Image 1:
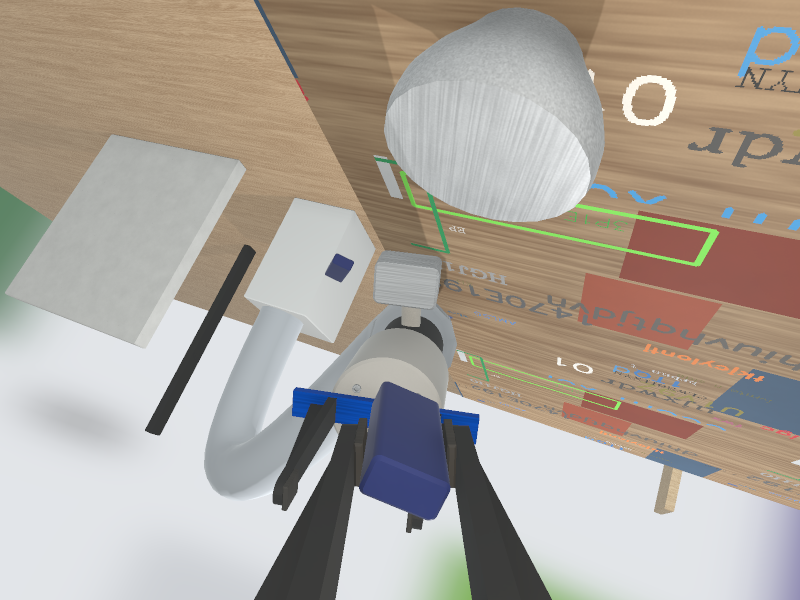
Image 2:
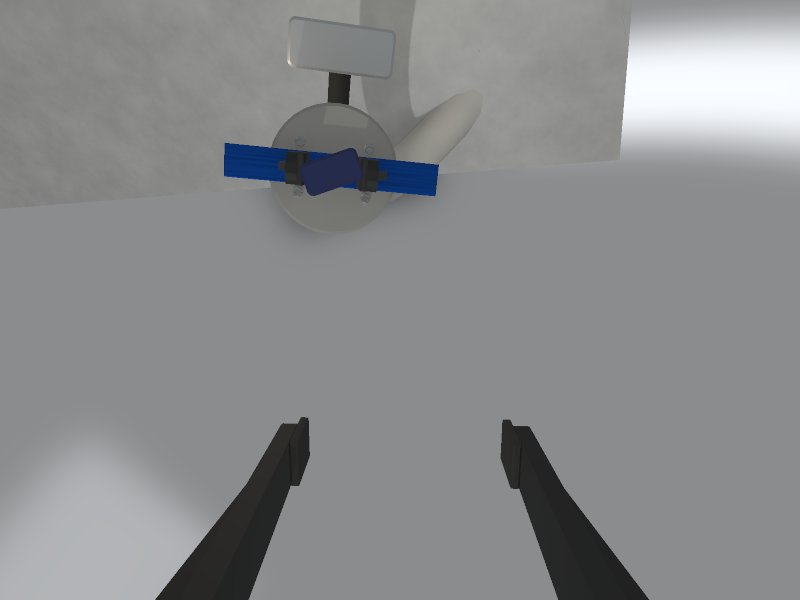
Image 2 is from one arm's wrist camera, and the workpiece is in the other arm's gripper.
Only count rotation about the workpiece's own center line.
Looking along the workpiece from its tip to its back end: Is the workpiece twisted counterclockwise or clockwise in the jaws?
Counterclockwise
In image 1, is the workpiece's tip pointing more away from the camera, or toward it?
Away
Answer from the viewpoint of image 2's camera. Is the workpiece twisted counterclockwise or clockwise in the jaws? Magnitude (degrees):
Counterclockwise, 24.0 degrees
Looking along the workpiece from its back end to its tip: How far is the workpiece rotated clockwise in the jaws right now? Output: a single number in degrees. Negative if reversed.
24.0
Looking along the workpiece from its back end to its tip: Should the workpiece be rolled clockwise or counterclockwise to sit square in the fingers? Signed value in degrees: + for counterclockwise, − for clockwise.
24.0
